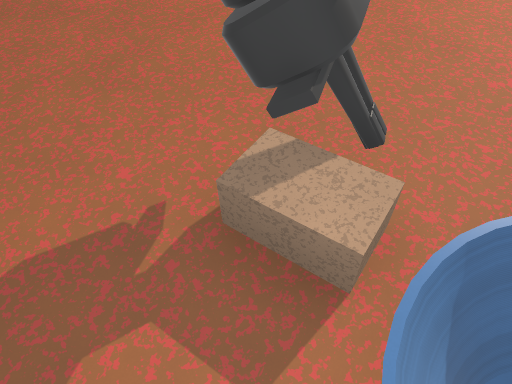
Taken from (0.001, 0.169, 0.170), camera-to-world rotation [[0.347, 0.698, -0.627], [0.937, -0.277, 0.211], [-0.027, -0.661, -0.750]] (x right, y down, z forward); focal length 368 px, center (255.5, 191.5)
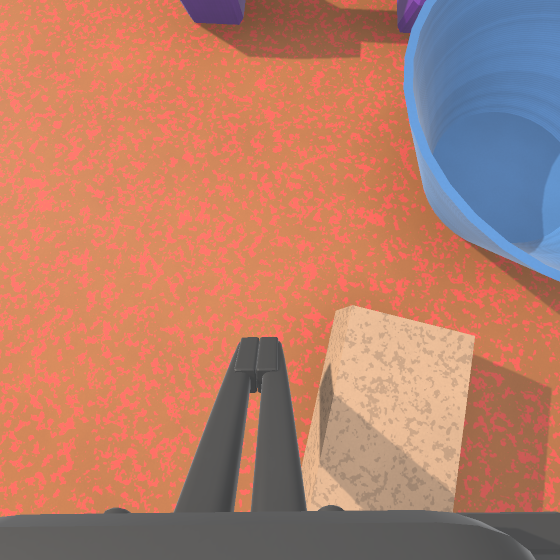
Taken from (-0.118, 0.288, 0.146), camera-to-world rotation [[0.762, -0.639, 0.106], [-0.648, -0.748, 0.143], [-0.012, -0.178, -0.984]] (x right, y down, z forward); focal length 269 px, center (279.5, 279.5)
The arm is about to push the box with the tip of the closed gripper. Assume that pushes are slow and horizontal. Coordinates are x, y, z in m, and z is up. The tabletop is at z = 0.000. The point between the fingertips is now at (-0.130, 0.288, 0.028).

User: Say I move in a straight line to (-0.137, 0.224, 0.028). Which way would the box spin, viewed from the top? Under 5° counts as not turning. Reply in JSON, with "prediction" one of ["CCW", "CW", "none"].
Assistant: {"prediction": "CCW"}
